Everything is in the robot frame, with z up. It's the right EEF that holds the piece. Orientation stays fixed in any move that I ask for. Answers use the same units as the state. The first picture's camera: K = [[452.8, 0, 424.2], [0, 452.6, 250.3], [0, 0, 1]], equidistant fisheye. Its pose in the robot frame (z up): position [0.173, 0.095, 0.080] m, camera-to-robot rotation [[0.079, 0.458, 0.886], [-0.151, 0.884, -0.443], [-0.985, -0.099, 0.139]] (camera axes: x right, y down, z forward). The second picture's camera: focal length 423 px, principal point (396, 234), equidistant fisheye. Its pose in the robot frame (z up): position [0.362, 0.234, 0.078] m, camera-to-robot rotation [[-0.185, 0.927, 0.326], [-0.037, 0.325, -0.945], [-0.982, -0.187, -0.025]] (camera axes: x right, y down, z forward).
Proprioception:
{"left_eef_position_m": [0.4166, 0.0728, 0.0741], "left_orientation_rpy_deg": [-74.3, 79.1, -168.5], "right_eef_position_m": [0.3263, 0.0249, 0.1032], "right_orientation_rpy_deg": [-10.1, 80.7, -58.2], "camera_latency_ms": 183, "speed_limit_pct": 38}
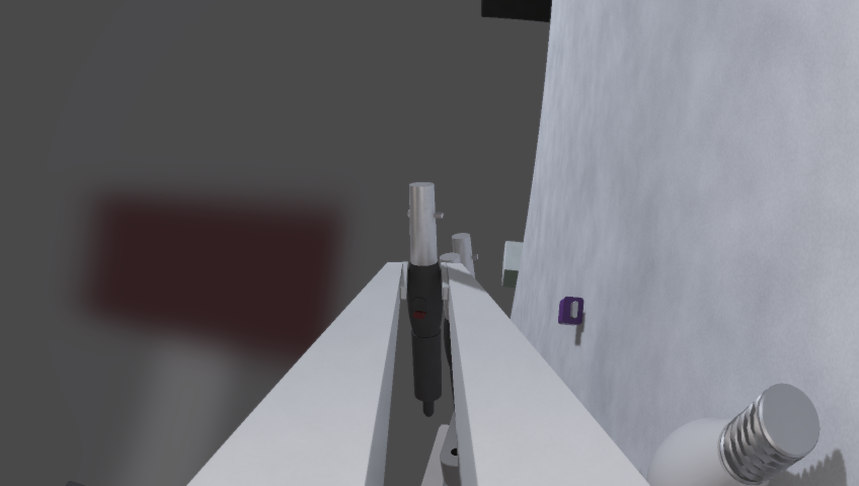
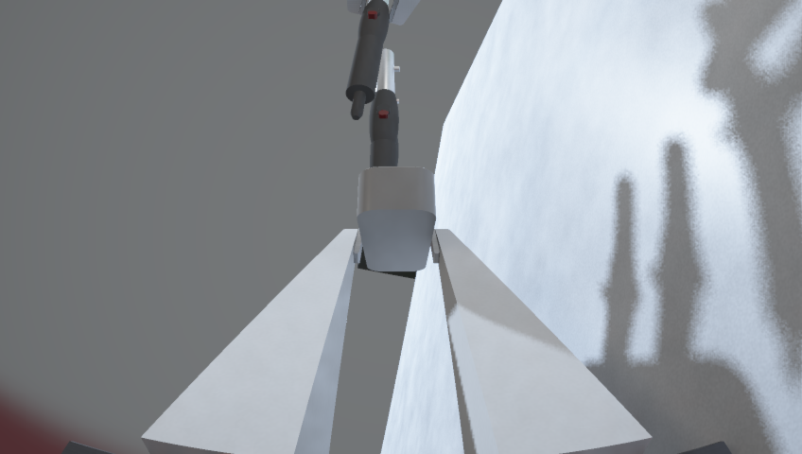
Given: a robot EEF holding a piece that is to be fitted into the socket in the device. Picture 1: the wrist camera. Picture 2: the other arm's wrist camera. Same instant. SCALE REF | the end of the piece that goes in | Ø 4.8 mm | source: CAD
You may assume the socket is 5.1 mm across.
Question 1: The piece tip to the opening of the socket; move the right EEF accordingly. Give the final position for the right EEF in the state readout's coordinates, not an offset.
[0.3451, 0.0391, 0.0893]
